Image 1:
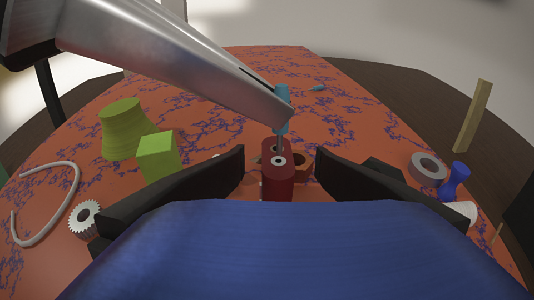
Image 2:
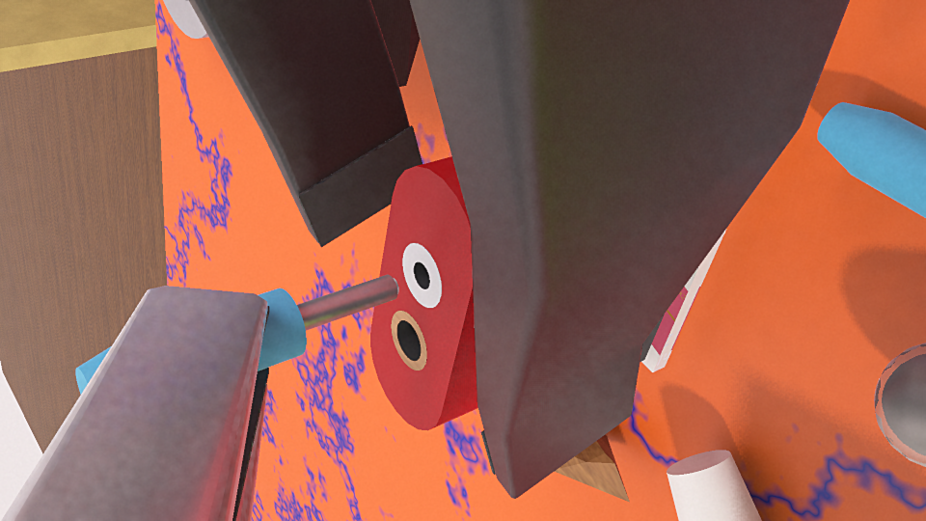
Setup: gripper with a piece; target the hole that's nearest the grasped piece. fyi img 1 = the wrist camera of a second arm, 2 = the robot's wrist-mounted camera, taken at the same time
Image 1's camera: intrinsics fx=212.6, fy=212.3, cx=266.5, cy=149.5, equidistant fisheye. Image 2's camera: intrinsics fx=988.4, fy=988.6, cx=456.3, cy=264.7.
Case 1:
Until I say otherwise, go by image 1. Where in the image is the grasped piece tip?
[279, 154]
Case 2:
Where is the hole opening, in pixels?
[278, 160]
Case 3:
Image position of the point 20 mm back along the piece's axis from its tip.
[280, 128]
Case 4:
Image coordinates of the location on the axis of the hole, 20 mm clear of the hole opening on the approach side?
[279, 135]
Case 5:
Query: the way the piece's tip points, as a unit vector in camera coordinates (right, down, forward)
[0.00, 0.81, 0.58]
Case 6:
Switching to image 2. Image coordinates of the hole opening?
[421, 275]
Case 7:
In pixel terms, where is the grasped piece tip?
[393, 285]
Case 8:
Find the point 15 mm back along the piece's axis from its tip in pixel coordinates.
[307, 315]
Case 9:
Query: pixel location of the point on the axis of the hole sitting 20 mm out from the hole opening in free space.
[308, 314]
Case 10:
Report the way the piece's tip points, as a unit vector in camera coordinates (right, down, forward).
[0.80, -0.28, 0.53]
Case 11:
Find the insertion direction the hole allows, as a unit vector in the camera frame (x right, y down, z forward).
[0.80, -0.28, 0.53]
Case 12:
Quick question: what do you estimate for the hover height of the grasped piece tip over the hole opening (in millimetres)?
5
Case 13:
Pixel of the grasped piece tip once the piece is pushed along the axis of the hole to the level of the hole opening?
[420, 276]
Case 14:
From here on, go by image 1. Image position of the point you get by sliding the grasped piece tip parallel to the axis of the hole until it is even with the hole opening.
[278, 160]
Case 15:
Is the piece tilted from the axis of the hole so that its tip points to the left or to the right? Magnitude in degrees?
0 degrees
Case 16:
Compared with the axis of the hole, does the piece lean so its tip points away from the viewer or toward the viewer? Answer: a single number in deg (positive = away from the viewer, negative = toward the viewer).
0
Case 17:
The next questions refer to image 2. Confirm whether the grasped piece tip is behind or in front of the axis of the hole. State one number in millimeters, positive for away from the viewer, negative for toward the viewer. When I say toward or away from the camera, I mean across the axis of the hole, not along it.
0
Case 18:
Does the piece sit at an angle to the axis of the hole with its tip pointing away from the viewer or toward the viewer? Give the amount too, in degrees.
0 degrees
